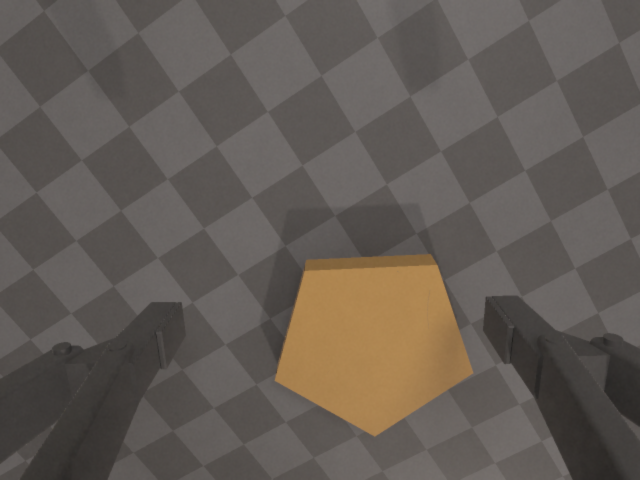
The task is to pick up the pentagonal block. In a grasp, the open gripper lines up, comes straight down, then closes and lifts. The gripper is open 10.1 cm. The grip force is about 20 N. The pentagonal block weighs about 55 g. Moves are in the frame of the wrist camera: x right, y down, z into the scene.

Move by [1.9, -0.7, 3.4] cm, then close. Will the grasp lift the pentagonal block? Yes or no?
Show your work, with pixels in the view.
Open fingertips: [254, 287] and [502, 283]
Their height above the table: 0.9 cm
Way in: clear.
The fingers overlap it by 0.3 cm from their tips.
Width at the pads: 6.1 cm
Once gripped, the pads press on it about 20° from head-on.
Weight: about 55 g
Center of mass: [371, 340], 2.7 cm horizontally from the middle of where it's gripped
The pads can hold that.
Answer: Yes
